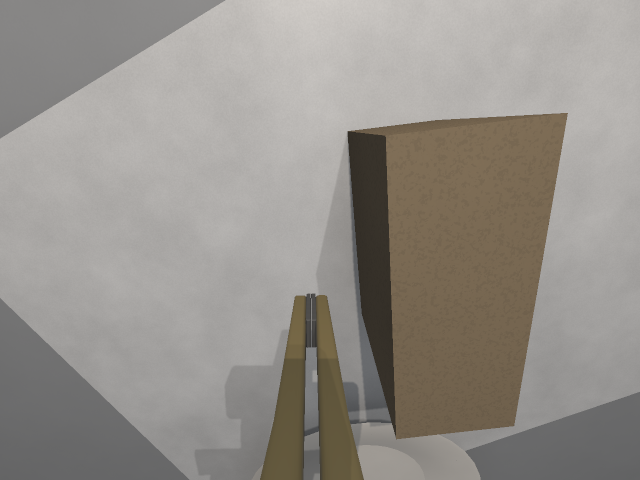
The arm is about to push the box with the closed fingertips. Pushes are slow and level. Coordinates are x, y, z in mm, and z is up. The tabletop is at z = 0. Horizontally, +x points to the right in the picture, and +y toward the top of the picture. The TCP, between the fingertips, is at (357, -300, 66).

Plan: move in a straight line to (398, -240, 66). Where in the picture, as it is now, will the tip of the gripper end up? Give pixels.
(431, 153)

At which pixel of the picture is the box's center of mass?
(419, 257)

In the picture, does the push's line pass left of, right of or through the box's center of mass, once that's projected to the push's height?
Left of it

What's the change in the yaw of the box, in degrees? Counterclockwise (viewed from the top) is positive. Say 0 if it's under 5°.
-20

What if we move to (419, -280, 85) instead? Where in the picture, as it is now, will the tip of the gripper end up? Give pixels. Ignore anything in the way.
(498, 283)

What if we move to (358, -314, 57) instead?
(314, 320)

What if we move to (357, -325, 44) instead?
(311, 322)

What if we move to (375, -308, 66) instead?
(354, 321)
